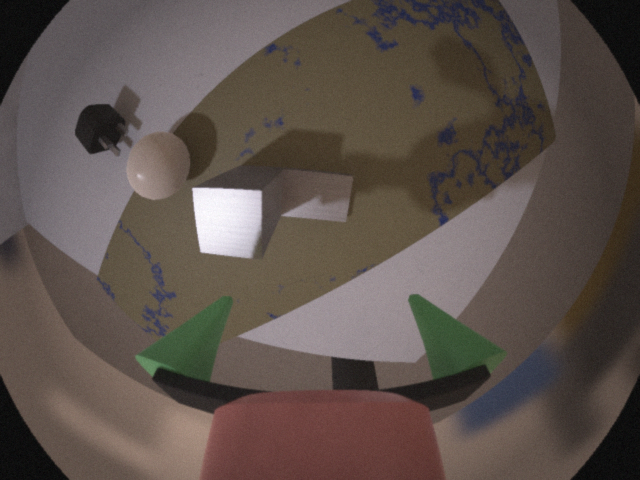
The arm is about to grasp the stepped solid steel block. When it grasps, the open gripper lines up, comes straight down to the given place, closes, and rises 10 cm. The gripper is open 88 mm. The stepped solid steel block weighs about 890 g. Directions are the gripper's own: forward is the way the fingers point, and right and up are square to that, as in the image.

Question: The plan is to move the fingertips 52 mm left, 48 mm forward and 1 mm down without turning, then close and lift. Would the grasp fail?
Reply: Yes
